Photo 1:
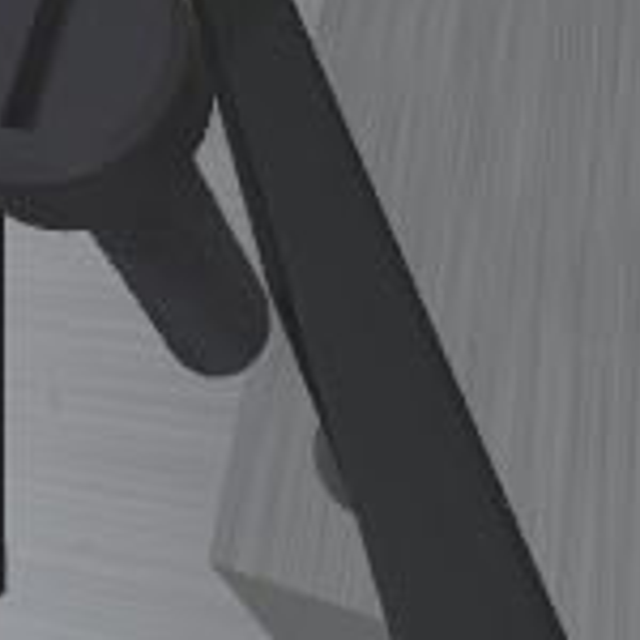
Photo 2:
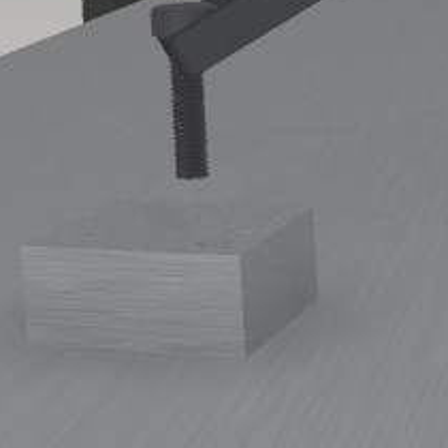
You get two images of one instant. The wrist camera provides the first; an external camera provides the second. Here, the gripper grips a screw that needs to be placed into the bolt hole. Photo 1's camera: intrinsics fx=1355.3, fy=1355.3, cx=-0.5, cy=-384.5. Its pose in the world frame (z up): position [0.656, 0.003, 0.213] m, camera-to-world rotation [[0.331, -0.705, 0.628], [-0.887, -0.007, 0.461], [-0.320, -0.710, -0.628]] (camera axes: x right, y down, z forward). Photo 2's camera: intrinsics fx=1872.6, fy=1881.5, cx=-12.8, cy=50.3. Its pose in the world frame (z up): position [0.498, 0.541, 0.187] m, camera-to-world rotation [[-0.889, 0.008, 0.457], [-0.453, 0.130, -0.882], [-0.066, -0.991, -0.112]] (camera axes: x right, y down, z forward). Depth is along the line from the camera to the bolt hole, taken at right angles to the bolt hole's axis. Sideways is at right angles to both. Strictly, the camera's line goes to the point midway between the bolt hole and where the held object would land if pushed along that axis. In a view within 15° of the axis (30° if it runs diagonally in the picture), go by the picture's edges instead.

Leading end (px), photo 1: (217, 320)
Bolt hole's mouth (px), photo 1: (369, 454)
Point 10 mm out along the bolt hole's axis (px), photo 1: (352, 418)
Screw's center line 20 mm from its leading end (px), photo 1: (160, 224)
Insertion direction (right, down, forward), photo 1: [0.32, 0.71, 0.63]
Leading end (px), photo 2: (192, 176)
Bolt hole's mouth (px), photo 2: (214, 243)
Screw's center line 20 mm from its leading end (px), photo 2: (188, 107)
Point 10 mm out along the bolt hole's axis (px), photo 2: (212, 210)
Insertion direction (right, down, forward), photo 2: [0.07, 0.99, 0.11]
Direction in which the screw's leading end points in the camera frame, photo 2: [0.07, 0.99, 0.12]
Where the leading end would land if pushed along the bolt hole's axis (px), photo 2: (196, 251)
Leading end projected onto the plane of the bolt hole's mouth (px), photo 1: (266, 405)
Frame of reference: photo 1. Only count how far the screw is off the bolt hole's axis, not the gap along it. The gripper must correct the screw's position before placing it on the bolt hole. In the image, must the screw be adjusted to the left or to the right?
To the right
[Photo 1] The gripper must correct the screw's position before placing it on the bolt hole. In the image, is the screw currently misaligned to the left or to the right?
To the left
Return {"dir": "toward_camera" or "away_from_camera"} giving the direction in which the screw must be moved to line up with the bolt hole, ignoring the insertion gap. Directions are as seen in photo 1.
{"dir": "toward_camera"}
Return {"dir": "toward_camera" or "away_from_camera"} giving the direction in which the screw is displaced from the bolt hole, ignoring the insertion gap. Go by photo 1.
{"dir": "away_from_camera"}
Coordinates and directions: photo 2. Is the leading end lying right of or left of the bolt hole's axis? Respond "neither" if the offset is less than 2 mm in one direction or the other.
Left
